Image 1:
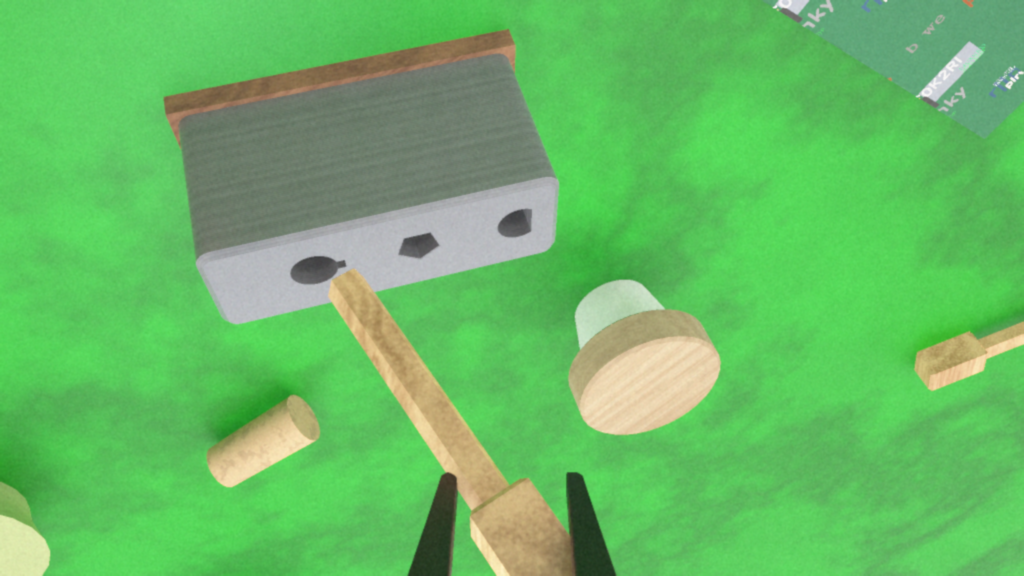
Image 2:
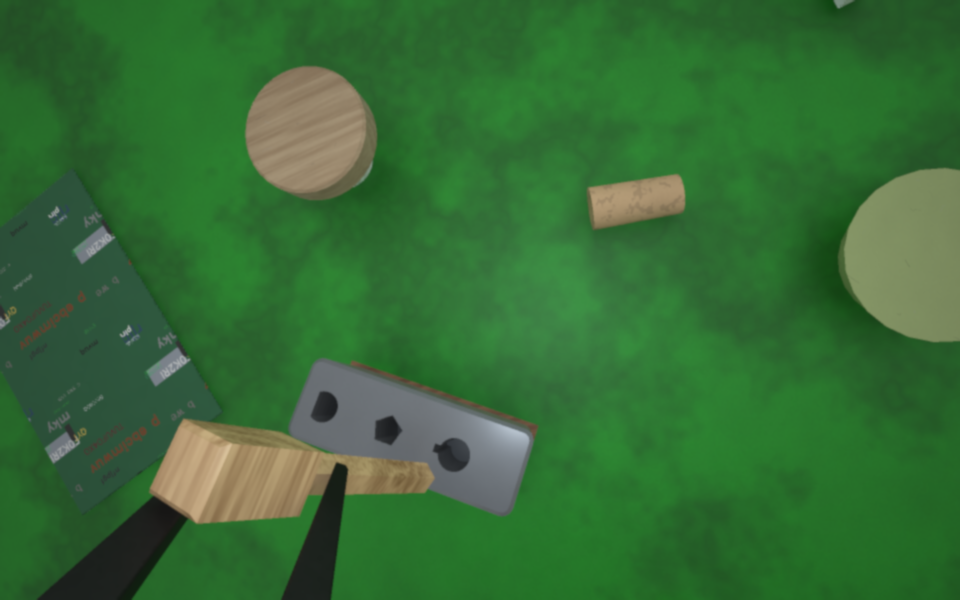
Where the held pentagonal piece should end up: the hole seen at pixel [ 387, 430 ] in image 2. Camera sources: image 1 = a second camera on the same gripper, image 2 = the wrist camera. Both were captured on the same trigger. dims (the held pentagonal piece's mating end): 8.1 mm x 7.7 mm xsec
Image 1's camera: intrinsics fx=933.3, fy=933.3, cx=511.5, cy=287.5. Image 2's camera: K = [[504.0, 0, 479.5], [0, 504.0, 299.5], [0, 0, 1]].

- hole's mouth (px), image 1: [418, 246]
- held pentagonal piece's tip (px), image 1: [344, 282]
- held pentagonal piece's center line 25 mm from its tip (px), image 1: [409, 377]
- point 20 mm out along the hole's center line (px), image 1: [440, 323]
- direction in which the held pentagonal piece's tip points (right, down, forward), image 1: [-0.56, -0.72, 0.41]
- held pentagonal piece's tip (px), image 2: [421, 477]
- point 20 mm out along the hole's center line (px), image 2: [368, 433]
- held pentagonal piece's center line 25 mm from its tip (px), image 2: [374, 475]
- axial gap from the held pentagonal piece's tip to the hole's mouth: 10.0 mm
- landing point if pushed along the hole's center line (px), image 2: [428, 473]
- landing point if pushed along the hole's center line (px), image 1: [335, 243]

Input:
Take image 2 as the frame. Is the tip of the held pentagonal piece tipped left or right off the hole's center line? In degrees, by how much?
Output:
16.4° right

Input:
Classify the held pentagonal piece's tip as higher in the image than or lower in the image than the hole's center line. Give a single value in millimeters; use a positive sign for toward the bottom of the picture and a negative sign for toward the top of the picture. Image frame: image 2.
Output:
12.7

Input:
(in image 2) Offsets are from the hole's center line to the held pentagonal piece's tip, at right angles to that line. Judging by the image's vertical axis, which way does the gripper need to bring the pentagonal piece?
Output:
Up

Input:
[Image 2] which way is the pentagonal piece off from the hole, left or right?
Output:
right

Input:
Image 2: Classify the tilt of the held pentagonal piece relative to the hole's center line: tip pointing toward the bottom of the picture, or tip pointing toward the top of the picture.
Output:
down

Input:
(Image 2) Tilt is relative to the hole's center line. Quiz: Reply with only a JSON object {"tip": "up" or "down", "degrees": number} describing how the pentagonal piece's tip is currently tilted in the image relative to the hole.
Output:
{"tip": "down", "degrees": 7.8}

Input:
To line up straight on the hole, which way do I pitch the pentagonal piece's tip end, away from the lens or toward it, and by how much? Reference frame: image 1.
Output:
Away from the lens, 2.9°
